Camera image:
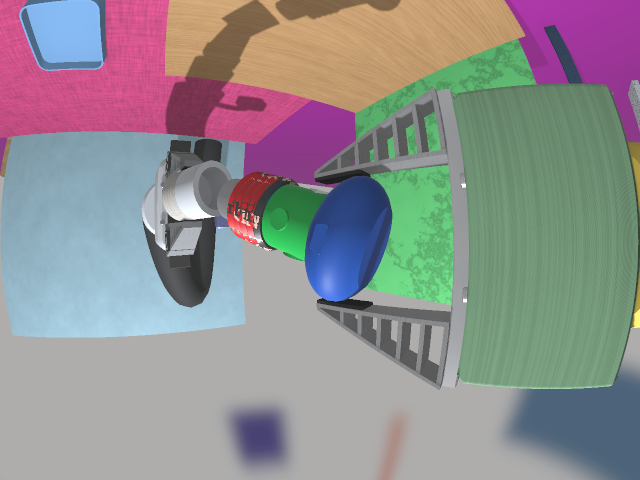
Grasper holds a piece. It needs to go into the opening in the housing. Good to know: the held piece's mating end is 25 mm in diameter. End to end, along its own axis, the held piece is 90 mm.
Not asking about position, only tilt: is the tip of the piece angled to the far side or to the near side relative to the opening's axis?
far side

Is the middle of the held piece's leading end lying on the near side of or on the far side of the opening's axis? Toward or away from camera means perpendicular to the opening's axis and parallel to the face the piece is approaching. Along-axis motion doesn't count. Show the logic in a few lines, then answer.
Tip at (232, 198), opening at (215, 188)
Gap along the axis ≈ 10.0 mm
Pushed straight in, it lands at (221, 200)
Its miss has a component of 3.8 px to the far side
Scale that way ≈ 1.15 px/mm
Offset = 3.8 / 1.15 = 3.3 mm
Answer: far side

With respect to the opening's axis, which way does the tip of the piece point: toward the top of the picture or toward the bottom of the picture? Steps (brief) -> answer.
Tip at (232, 198)
50 mm back along its center line: (299, 221)
If it were straight, that would be at (306, 187)
The difference has a component of 31.6 px toward the bottom of the picture
At about 2.03 px/mm, that's 31.6 / 2.03 = 15.6 mm
Its rear end leans asin(15.6 / 50) = 18° that way, so its tip points toward the top of the picture
Answer: up

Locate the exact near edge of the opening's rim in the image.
(198, 191)

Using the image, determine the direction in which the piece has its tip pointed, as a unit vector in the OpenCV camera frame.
[-0.84, -0.31, 0.43]

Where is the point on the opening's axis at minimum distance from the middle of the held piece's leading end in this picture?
(226, 185)
